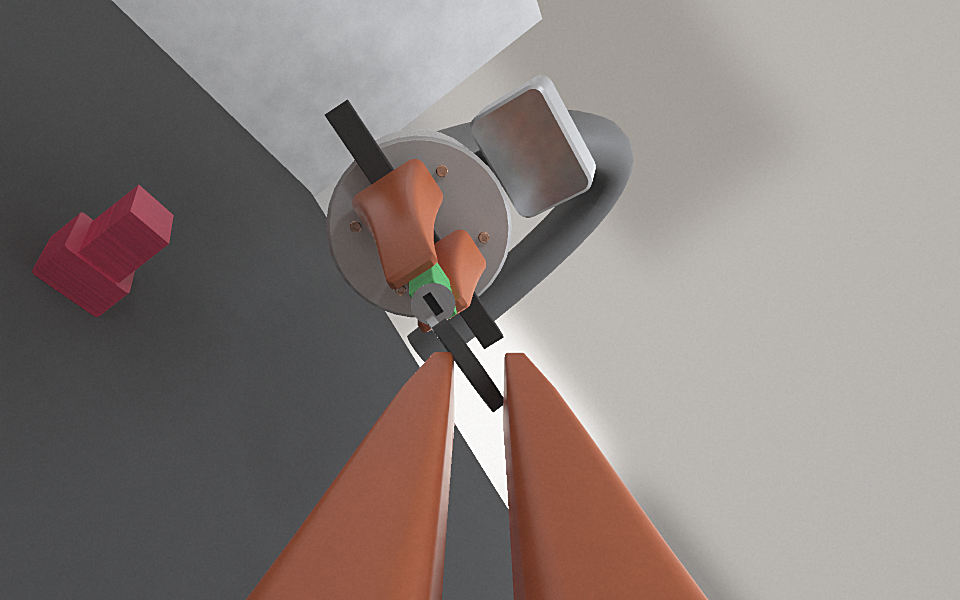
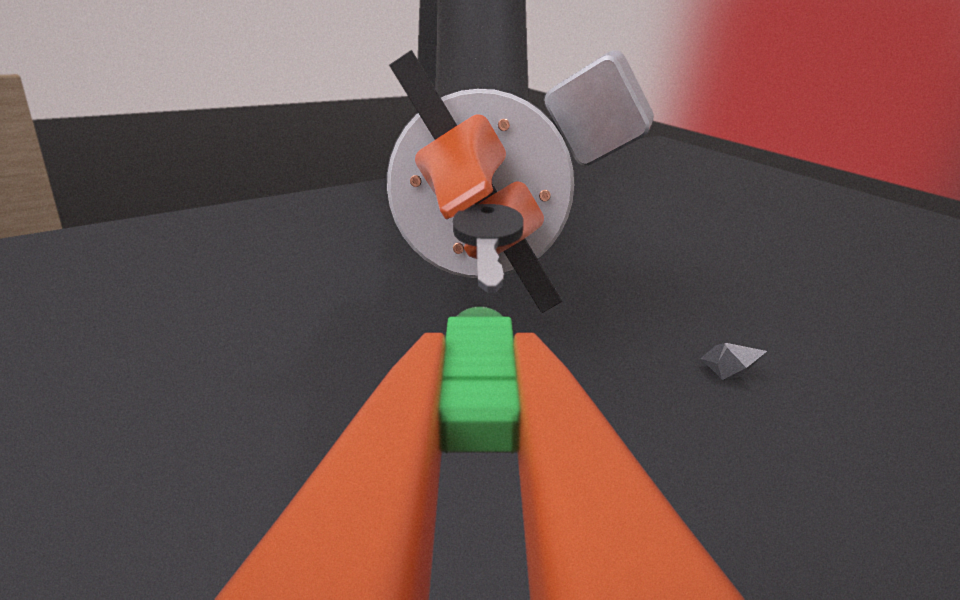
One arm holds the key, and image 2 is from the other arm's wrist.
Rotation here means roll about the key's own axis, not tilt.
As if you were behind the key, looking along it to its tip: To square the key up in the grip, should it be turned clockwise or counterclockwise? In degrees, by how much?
32.7 deg clockwise
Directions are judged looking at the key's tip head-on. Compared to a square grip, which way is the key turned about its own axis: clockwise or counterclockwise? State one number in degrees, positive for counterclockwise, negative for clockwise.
-32.7
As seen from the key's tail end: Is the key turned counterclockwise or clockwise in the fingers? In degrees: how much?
32.7 deg counterclockwise
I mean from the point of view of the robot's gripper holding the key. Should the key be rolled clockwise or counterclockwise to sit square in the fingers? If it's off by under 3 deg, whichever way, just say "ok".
clockwise
